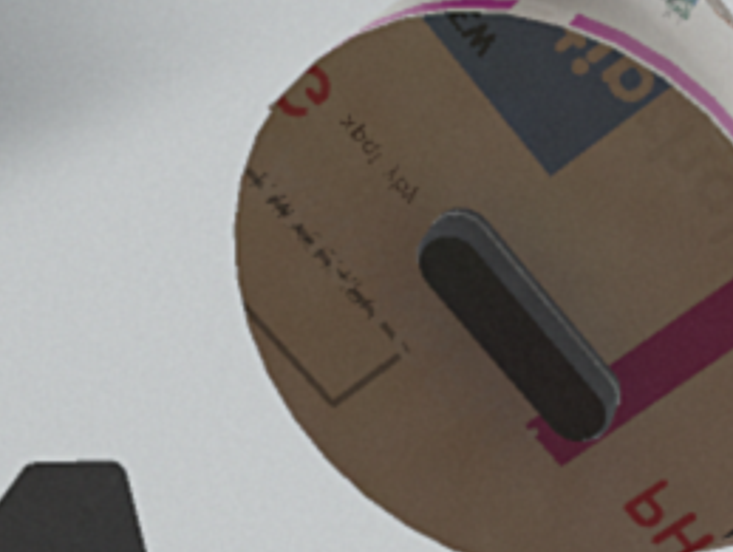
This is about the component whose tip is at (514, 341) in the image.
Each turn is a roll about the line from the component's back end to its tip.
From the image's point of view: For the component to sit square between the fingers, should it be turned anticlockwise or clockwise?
clockwise
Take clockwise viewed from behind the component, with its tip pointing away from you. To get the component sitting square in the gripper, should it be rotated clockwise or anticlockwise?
anticlockwise
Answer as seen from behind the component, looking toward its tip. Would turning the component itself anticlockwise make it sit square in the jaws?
yes
